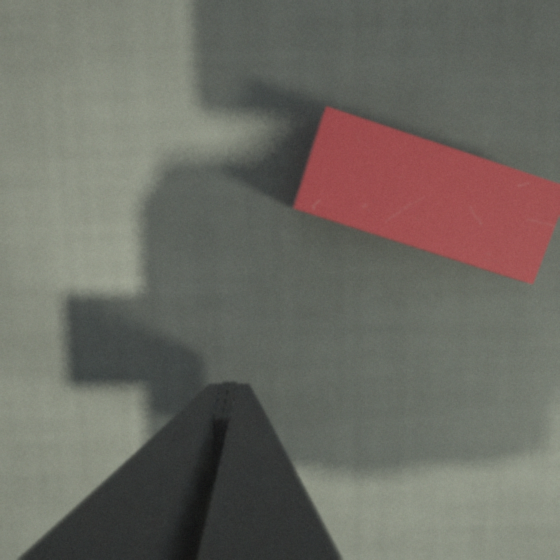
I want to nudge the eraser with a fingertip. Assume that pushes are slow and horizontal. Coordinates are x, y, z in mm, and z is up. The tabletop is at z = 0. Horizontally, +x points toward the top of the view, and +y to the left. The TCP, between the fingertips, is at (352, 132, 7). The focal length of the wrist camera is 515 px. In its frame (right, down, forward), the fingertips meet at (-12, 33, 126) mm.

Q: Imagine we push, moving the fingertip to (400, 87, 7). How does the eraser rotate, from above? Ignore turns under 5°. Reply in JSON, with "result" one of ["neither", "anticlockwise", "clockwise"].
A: {"result": "neither"}

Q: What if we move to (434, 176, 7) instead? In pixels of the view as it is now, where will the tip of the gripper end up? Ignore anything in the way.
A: (28, 62)

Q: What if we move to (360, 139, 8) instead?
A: (199, 384)

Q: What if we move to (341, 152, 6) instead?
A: (148, 453)
